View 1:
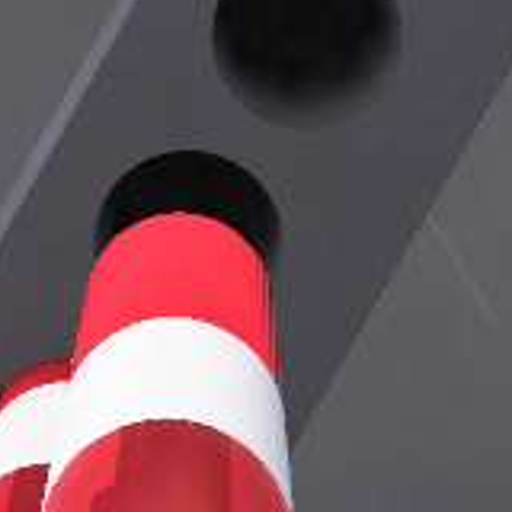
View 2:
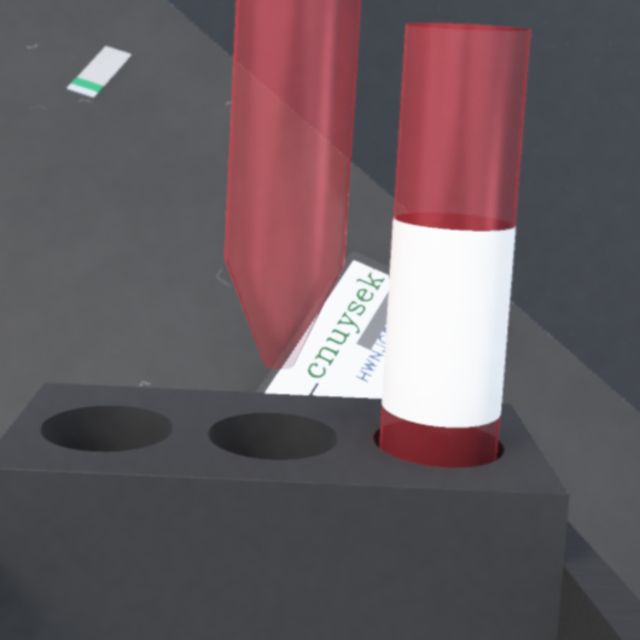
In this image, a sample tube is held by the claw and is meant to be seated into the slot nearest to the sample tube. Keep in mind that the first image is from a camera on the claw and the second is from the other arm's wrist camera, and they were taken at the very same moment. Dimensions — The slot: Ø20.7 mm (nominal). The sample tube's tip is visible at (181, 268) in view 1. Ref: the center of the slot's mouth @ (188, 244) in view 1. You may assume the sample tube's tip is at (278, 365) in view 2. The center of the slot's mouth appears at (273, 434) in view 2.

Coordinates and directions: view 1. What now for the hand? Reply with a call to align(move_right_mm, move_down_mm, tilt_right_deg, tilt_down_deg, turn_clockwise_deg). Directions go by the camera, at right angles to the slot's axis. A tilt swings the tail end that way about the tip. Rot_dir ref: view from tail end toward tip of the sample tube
align(0.6, -0.1, 0, 0, 0)
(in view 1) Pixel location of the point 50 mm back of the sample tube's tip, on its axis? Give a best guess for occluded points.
(174, 399)
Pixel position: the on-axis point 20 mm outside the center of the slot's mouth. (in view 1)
(186, 286)
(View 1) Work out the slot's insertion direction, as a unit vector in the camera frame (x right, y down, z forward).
[0.01, -0.03, 1.00]
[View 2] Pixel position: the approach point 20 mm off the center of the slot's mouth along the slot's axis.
(279, 311)
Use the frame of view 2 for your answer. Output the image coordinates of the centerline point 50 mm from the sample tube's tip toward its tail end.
(296, 42)
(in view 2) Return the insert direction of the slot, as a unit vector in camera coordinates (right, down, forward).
[-0.05, 0.99, 0.13]
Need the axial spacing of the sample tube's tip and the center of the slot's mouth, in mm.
11.5 mm
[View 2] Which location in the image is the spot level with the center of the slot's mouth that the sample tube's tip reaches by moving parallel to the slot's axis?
(275, 436)
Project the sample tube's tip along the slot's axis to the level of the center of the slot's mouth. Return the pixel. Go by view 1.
(182, 245)
